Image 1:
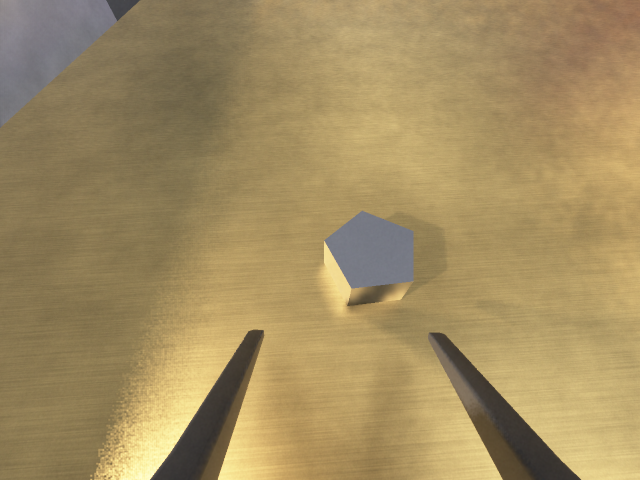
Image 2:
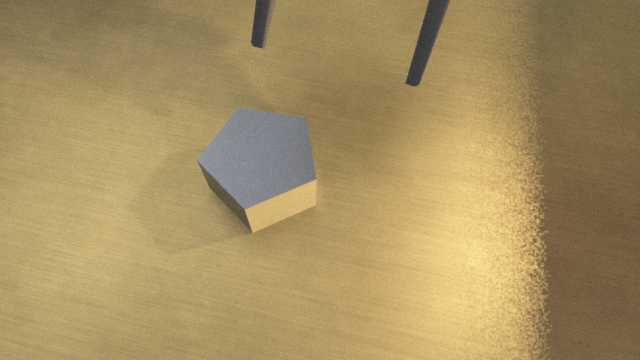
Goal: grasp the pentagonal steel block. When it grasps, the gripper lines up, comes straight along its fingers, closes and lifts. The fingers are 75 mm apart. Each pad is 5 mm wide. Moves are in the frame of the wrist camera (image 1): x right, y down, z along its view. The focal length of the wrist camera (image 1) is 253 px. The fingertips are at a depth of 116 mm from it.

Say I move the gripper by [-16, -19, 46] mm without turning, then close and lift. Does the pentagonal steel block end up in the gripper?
No.

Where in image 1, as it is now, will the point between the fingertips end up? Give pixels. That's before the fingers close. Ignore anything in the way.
[312, 277]

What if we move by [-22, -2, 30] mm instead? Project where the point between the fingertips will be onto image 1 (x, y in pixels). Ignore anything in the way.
[302, 312]

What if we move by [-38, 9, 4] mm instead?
[264, 349]

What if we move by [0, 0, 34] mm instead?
[339, 313]

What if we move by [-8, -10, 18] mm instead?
[326, 302]

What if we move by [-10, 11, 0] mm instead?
[322, 358]
